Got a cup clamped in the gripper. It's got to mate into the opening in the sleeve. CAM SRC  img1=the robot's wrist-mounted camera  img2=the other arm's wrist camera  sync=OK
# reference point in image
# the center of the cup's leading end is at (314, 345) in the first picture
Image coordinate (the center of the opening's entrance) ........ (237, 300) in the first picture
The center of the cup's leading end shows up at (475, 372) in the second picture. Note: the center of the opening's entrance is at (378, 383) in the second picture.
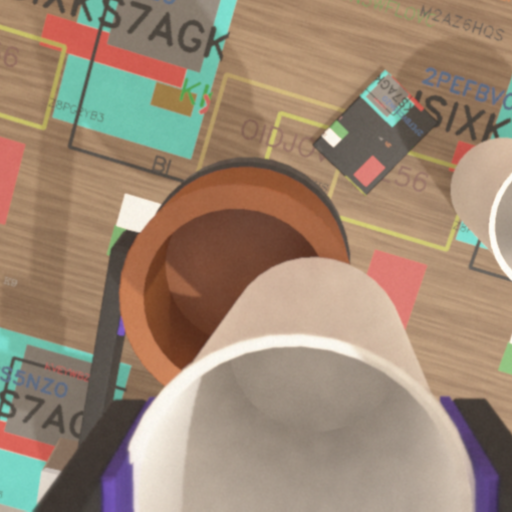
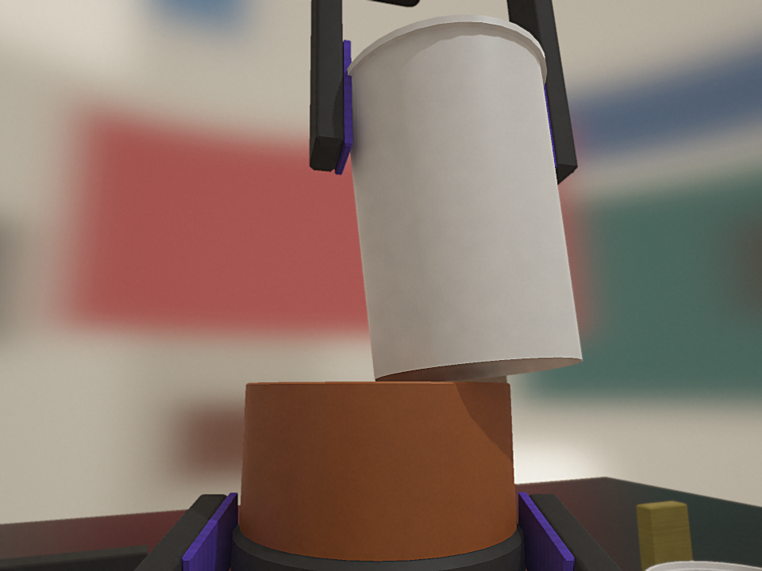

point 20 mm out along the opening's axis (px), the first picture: (229, 327)
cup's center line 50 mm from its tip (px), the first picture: (305, 426)
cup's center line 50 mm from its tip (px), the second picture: (452, 188)
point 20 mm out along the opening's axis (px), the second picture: (378, 307)
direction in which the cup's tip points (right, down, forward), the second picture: [0.08, 0.97, -0.24]
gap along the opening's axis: 2.7 mm
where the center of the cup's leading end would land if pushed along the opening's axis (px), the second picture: (475, 383)
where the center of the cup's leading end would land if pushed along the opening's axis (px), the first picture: (314, 342)
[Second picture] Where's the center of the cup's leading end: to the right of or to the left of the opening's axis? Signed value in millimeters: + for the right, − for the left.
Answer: 24.8
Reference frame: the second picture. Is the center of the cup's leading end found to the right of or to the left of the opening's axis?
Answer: right
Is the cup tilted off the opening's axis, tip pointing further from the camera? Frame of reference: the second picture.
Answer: no
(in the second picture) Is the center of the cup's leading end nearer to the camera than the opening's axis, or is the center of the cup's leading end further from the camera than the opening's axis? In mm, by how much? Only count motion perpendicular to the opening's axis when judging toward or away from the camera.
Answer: nearer, 4.5 mm
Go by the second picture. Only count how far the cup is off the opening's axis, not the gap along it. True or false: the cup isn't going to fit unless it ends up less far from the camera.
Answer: False
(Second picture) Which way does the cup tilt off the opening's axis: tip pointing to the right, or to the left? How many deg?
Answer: right, 5°
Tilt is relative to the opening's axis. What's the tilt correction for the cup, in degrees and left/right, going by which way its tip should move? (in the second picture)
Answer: 5° left
